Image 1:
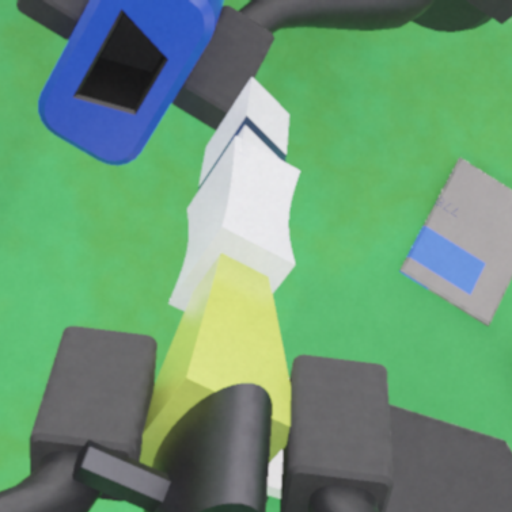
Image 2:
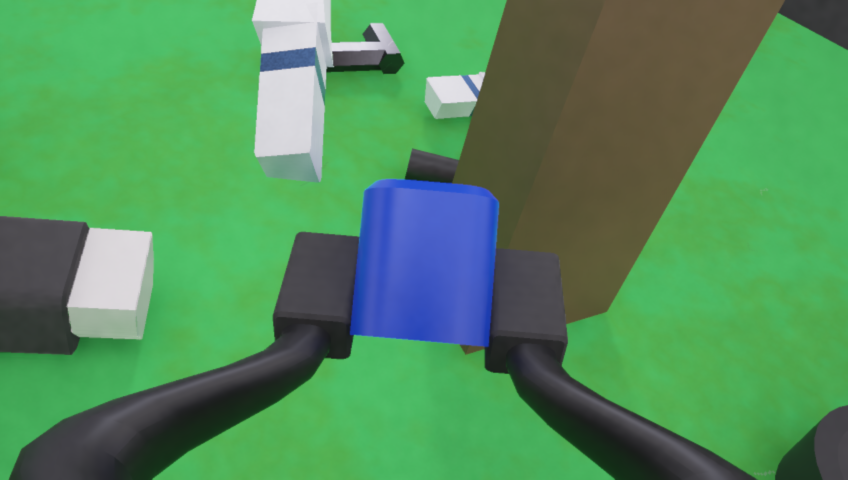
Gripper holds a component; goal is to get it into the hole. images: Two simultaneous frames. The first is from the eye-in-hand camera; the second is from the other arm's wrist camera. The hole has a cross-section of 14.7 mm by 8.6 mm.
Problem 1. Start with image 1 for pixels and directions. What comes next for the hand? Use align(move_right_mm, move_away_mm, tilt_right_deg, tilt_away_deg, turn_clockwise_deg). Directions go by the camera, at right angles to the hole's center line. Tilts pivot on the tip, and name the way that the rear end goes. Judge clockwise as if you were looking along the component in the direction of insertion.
align(-20.5, 0.0, -3, -7, 1)
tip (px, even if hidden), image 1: (251, 123)
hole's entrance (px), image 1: (124, 71)
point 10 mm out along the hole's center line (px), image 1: (112, 93)
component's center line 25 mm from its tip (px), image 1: (239, 214)
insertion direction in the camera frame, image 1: [0.08, -0.53, 0.85]
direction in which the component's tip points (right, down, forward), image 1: [0.08, -0.63, 0.77]
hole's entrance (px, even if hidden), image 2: (428, 201)
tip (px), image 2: (288, 167)
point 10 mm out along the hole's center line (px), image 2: (434, 135)
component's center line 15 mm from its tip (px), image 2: (293, 69)
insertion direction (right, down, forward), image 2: [-0.09, 0.99, -0.13]
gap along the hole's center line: 2.3 mm
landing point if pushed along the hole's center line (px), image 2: (286, 184)
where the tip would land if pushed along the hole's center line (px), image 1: (252, 117)
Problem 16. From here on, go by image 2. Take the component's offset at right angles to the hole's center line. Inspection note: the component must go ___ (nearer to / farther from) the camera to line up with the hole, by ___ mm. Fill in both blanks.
Farther from, 2.4 mm
